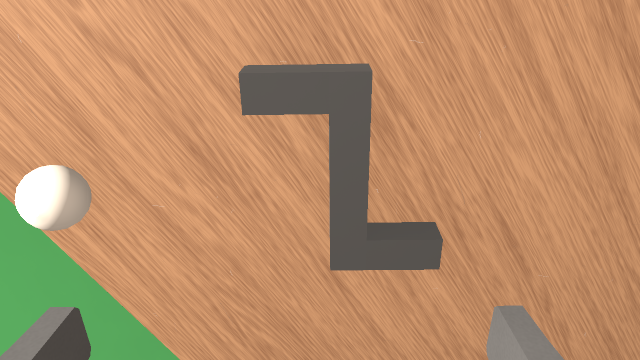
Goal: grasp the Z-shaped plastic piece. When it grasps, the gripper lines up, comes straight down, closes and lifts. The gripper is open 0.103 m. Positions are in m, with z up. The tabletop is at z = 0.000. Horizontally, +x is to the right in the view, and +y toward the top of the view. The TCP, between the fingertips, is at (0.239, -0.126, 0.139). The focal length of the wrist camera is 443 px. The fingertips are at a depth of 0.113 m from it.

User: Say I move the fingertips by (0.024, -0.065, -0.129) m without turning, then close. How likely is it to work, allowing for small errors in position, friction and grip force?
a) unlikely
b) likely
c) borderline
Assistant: c

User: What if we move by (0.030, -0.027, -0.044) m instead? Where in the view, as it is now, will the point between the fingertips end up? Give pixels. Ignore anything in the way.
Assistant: (379, 295)

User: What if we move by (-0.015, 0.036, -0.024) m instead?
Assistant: (232, 160)

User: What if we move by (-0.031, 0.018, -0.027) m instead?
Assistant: (185, 211)
